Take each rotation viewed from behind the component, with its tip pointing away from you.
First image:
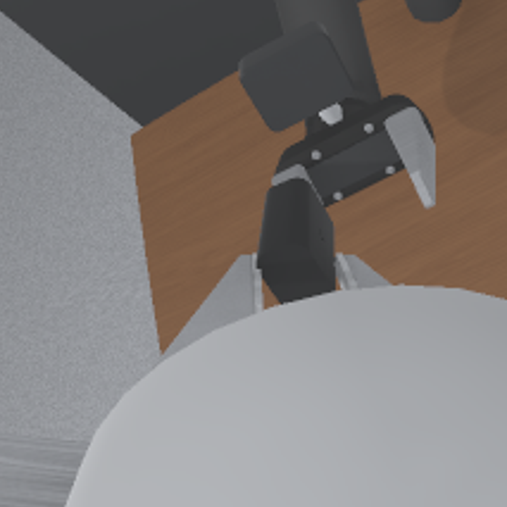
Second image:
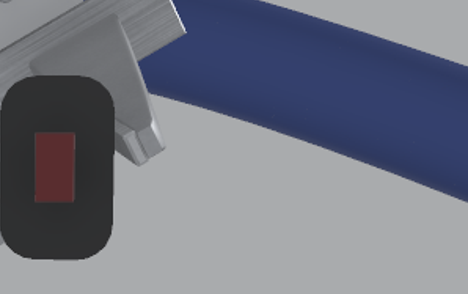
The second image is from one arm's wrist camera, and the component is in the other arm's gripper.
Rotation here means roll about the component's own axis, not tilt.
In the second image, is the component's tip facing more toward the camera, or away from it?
Toward
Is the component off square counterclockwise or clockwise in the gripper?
Counterclockwise
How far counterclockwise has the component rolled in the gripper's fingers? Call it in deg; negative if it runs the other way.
+31
